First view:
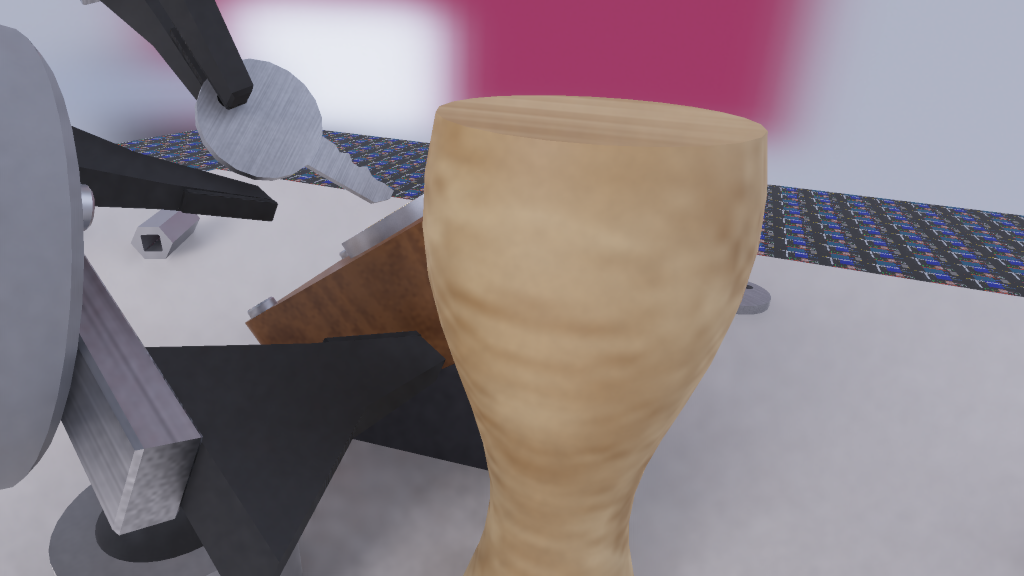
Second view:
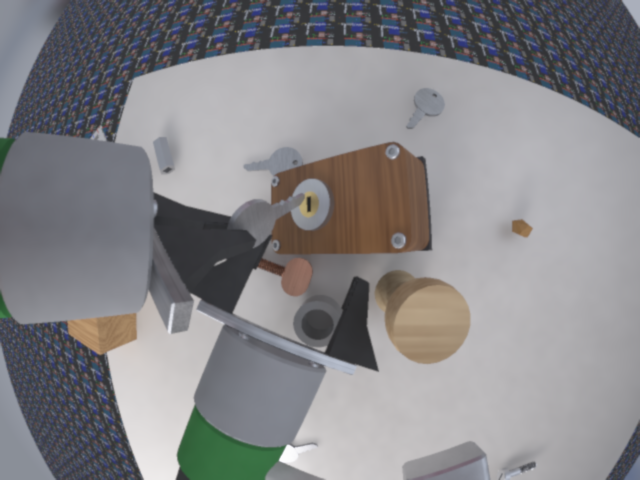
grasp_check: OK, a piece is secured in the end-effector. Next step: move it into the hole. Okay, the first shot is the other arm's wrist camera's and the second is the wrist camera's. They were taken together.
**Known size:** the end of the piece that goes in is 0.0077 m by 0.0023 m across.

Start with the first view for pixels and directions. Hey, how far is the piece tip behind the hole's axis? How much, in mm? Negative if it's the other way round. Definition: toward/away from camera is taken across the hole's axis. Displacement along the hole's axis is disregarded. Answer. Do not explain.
+4
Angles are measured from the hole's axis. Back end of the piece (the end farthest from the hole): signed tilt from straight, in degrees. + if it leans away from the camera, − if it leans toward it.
-19°
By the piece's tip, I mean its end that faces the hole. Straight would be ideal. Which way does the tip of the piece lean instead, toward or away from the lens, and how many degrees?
Away from the lens, 19°
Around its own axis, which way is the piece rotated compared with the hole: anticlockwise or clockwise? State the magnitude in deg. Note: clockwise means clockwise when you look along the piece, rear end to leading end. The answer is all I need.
clockwise, 35°
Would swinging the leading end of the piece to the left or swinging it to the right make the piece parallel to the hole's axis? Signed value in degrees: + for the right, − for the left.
-27
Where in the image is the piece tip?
(389, 195)
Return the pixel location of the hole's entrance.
(391, 213)
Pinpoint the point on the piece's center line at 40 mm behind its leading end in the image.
(224, 99)
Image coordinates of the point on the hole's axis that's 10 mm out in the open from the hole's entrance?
(367, 176)
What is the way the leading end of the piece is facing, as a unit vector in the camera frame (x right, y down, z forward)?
[0.75, 0.42, 0.51]
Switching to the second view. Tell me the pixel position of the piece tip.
(303, 195)
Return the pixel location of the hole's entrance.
(308, 204)
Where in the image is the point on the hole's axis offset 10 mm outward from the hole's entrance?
(295, 202)
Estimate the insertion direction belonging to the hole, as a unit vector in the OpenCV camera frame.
[0.63, 0.00, 0.77]
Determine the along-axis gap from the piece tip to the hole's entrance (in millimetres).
4 mm
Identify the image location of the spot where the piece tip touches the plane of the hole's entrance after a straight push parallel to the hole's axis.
(308, 196)
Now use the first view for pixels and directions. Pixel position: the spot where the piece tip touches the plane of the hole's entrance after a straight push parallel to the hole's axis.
(398, 209)
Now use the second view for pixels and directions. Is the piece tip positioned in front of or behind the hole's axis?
behind
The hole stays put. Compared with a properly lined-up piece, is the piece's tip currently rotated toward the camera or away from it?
The tip is rotated 7° toward the camera.
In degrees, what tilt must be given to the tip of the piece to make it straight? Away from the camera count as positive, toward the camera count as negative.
+7°
